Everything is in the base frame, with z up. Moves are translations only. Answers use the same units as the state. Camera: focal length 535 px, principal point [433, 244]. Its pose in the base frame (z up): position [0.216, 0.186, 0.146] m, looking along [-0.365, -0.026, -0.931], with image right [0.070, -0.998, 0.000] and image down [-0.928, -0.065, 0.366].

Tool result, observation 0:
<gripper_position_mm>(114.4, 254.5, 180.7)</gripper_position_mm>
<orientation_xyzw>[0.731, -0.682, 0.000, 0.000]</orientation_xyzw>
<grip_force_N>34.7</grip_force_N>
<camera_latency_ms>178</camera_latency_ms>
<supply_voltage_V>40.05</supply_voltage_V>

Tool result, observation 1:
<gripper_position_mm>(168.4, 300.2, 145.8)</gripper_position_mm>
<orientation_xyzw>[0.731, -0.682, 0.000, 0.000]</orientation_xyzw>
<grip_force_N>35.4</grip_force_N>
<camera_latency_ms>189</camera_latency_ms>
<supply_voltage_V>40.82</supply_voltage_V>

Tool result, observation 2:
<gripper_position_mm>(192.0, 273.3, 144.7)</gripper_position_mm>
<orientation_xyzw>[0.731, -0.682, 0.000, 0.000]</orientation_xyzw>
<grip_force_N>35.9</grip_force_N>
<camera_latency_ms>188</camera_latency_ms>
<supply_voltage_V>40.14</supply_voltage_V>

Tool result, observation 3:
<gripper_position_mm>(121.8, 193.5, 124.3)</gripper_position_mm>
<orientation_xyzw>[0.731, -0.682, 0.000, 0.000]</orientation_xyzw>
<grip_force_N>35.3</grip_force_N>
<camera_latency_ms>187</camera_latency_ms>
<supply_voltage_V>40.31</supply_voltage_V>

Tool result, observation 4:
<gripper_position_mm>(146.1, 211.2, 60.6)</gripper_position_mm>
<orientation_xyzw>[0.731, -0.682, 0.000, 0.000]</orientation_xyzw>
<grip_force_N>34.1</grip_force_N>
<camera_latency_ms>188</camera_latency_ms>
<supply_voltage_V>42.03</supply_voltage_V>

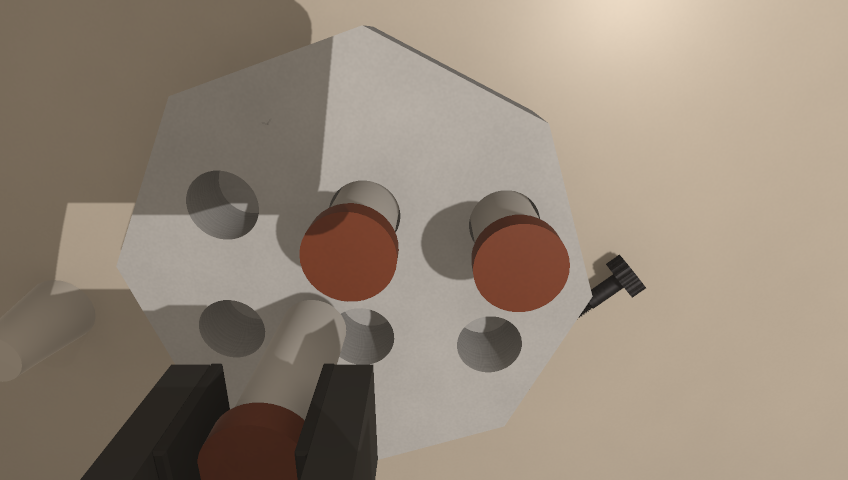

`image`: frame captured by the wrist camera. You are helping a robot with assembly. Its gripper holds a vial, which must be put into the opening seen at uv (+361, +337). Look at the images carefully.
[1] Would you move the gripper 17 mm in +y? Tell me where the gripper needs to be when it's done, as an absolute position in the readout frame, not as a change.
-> (146.1, 228.2, 60.6)
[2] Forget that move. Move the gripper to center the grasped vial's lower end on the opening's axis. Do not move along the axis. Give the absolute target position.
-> (140.0, 200.2, 60.6)
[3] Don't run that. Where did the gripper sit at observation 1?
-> (168.4, 300.2, 145.8)
